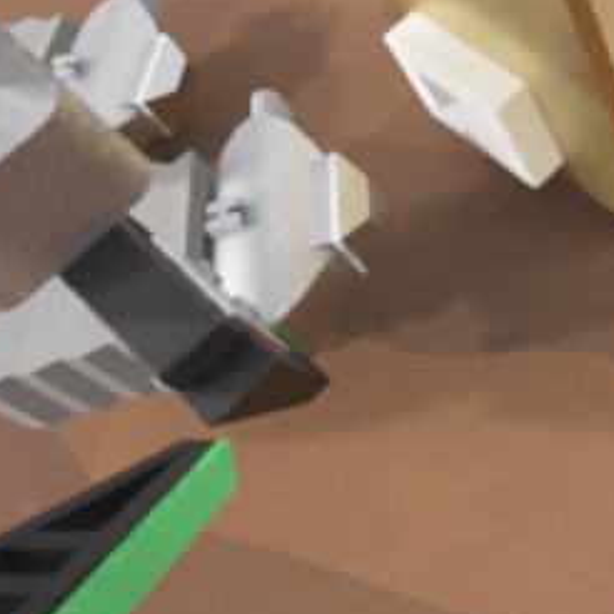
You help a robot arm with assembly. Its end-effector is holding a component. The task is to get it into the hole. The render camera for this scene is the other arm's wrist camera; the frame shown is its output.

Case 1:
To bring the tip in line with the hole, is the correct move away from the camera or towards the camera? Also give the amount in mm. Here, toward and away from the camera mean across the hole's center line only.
Hard to tell from this view: probably between 4.0 mm towards and 7.0 mm away. A closer look or another angle would help.
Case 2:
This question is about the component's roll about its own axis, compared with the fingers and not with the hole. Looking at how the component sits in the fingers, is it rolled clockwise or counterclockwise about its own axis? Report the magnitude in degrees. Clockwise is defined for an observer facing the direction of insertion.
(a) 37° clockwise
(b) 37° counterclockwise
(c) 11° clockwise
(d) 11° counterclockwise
d
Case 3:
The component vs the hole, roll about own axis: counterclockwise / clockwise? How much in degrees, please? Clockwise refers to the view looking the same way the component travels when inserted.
0°
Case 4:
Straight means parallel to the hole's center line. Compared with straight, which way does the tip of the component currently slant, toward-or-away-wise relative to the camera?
Toward the camera
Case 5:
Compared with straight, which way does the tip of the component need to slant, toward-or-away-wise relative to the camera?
Away from the camera
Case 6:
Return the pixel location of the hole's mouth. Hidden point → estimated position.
[460, 113]
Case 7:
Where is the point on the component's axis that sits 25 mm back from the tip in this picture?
[253, 243]
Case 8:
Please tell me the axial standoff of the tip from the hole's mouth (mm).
25.6
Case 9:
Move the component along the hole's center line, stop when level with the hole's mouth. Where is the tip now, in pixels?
[468, 118]
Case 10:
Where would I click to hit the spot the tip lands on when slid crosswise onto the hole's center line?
[367, 198]
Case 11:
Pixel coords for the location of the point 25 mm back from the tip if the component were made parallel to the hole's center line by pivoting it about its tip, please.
[274, 296]
